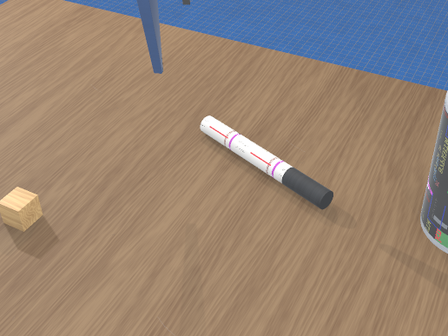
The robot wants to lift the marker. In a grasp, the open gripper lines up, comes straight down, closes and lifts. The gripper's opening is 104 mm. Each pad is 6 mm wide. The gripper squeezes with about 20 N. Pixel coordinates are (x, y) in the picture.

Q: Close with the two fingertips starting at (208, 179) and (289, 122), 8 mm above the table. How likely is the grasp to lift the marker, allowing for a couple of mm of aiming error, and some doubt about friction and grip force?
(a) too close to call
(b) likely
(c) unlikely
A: a
